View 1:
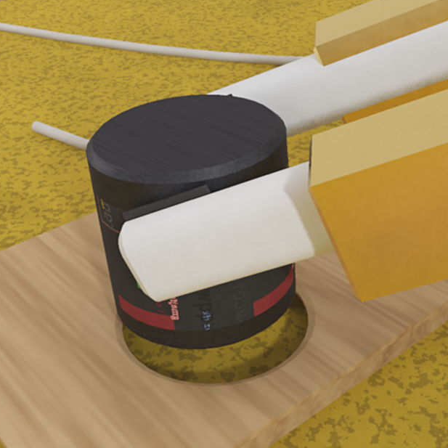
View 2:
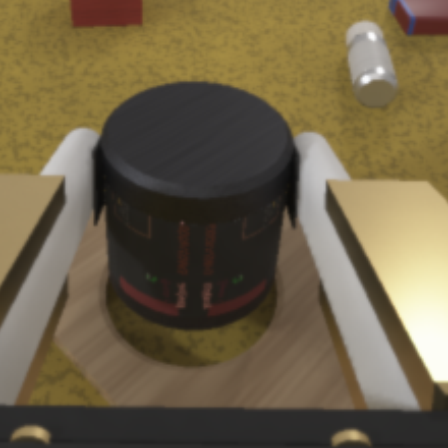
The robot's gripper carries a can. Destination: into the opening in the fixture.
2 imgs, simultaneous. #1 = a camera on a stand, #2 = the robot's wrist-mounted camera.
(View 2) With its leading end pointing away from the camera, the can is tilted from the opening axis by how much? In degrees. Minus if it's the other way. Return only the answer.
-3
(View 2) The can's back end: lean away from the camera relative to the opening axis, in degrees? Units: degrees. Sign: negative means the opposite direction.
3
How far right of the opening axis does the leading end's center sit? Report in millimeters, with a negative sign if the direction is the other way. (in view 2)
0
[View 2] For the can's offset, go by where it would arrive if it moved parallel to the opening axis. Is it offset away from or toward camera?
Away
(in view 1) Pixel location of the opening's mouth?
(214, 314)
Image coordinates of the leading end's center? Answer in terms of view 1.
(206, 294)
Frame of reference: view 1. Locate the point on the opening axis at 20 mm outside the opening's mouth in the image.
(211, 258)
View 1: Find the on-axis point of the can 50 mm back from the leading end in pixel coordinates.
(185, 137)
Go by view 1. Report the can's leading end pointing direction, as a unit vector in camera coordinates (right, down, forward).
[0.10, 0.89, 0.45]
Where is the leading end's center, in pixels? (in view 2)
(192, 263)
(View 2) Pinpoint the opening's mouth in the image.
(191, 284)
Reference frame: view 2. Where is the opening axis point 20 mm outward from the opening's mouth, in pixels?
(193, 241)
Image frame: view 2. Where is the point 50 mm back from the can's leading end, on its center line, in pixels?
(197, 134)
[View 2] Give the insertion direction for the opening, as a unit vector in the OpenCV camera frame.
[-0.03, 0.83, 0.56]
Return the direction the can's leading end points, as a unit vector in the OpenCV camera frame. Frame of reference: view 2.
[-0.04, 0.86, 0.52]
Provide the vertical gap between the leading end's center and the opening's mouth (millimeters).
7 mm
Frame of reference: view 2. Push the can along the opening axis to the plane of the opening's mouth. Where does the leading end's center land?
(191, 278)
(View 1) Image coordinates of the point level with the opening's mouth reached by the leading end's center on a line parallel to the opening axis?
(207, 314)
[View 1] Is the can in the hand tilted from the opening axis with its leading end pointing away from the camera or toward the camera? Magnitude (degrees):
toward, 1 deg
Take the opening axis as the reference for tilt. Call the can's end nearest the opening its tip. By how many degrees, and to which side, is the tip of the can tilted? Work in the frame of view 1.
3° to the right
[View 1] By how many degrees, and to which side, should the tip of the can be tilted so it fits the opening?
3° to the left
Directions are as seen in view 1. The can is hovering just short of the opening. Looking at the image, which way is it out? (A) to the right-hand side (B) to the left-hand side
B
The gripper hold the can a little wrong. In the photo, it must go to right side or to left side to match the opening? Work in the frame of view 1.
Right side
